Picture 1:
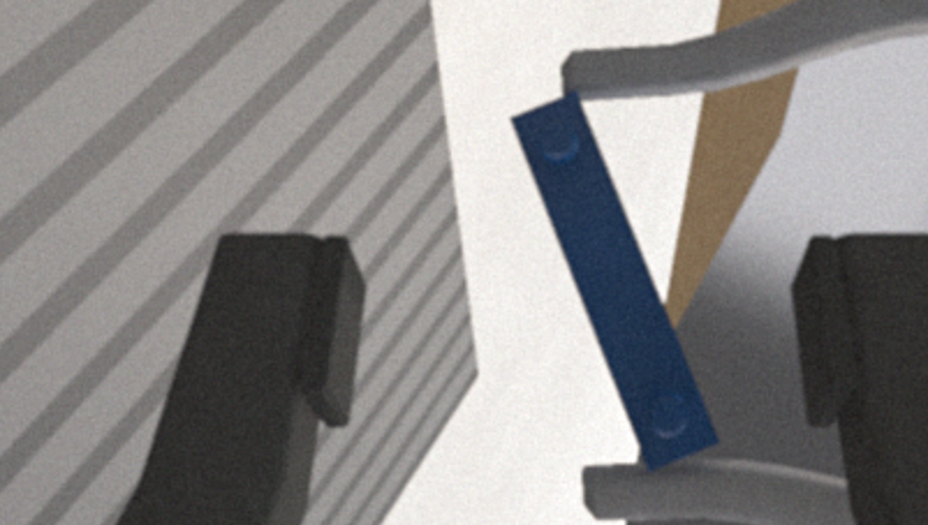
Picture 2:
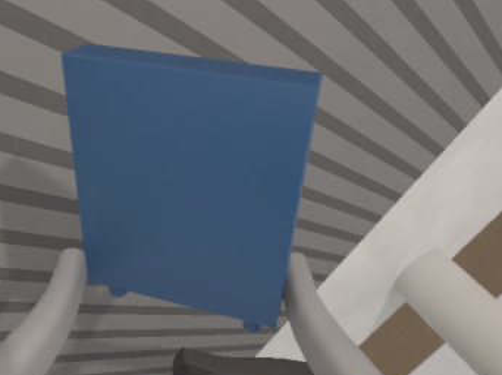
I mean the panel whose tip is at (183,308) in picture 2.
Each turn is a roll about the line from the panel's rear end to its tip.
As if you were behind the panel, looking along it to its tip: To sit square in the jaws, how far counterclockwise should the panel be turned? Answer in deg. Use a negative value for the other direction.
19
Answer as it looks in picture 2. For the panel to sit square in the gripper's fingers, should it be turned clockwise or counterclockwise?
counterclockwise
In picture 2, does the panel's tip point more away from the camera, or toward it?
away
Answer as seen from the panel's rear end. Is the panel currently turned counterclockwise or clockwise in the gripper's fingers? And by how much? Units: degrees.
clockwise, 19 deg
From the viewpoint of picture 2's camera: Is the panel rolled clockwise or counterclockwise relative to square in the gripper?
clockwise
